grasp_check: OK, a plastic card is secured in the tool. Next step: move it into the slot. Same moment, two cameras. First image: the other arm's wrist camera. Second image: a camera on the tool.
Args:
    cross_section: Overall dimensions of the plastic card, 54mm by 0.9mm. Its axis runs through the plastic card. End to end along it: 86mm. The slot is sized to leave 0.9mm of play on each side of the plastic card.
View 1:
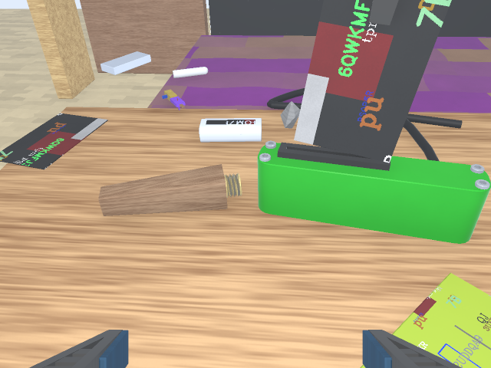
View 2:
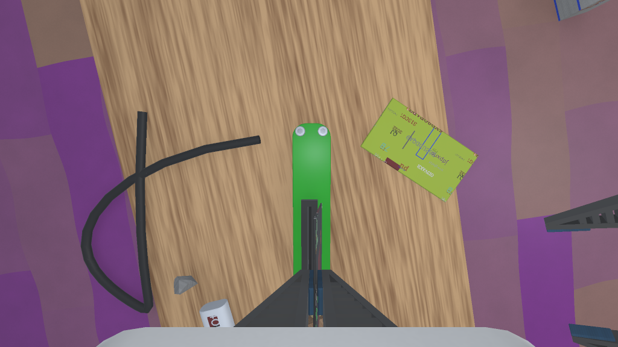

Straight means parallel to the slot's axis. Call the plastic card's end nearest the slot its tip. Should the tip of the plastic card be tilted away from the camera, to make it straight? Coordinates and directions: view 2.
No
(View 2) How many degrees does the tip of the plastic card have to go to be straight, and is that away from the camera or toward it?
8°, toward the camera
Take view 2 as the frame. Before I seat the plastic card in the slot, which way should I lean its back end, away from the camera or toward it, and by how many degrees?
Away from the camera, by 8 degrees.
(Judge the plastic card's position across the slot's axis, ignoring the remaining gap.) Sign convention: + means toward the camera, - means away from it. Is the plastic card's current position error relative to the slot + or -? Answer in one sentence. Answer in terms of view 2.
The error is +.
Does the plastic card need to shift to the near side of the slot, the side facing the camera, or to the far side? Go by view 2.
far
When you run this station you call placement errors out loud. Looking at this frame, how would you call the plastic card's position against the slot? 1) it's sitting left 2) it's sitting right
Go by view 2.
2
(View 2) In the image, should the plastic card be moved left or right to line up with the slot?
Left
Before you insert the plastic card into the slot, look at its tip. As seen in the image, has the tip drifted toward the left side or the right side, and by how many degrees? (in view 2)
The right side, 3 degrees
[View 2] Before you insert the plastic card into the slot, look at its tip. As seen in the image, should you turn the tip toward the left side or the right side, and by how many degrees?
The left side, 3 degrees
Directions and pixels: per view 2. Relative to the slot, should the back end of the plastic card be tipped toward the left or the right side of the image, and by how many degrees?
Toward the right side, 3 degrees
